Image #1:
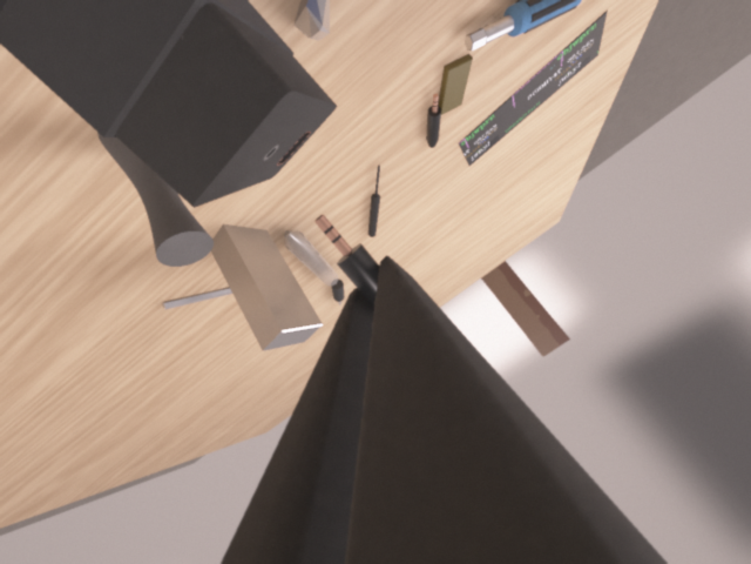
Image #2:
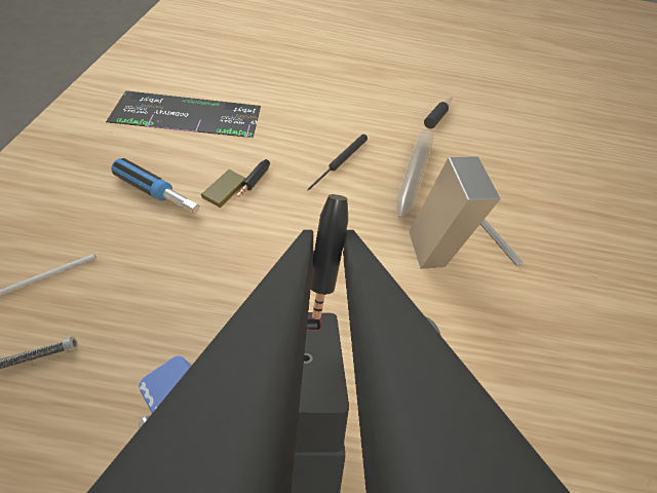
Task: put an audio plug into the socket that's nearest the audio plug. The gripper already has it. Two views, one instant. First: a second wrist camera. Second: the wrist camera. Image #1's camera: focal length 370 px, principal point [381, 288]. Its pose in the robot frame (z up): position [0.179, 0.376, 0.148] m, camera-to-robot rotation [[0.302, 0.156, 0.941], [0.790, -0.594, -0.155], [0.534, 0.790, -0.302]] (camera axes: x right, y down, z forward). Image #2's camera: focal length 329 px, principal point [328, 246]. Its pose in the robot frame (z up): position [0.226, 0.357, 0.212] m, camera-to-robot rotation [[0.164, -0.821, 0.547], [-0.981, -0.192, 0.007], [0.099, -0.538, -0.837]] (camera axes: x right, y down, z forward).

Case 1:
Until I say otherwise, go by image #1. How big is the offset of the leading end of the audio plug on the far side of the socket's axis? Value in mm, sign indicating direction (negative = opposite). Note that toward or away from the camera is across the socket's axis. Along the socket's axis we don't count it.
-0.1
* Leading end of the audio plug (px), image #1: [318, 217]
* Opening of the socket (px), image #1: [271, 152]
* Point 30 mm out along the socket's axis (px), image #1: [346, 230]
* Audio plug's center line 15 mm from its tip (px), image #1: [351, 256]
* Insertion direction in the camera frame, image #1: [-0.68, -0.69, -0.25]
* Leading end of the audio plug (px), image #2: [316, 317]
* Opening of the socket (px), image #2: [305, 358]
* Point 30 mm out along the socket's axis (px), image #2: [309, 296]
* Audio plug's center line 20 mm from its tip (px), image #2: [324, 273]
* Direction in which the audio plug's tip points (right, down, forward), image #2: [-0.16, 0.90, 0.41]
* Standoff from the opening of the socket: 21.3 mm
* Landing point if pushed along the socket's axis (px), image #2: [312, 360]
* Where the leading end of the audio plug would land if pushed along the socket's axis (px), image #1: [262, 161]
